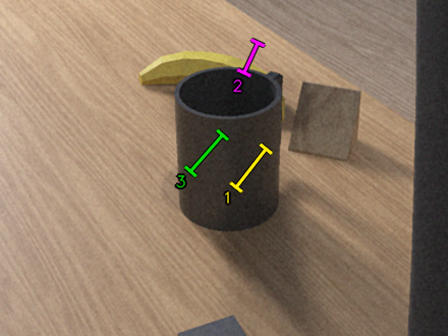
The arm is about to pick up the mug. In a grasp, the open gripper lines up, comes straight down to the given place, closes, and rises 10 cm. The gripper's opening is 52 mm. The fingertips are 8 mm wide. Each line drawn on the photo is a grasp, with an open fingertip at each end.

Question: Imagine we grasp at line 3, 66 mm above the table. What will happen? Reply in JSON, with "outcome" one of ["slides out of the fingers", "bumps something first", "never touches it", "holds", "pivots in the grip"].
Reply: {"outcome": "holds"}
